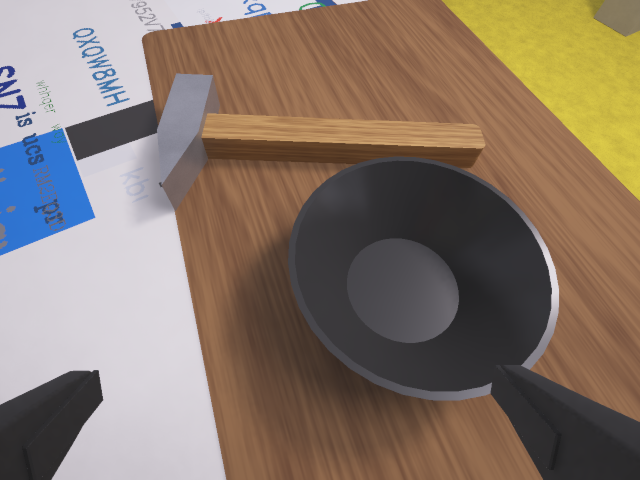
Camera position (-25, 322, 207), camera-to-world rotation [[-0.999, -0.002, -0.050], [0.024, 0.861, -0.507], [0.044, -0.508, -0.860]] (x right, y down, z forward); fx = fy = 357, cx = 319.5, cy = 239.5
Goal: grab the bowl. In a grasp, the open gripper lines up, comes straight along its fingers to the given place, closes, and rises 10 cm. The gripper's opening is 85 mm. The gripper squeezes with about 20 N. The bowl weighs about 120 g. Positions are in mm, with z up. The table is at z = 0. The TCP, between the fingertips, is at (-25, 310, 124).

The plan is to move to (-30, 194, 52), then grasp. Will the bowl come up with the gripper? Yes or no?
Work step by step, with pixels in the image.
Open fingertips: (234, 181) and (386, 183)
Their height above the table: 52 mm
Way in: clear.
Between the pads: nothing. They close 7 mm to the side of it.
Answer: No
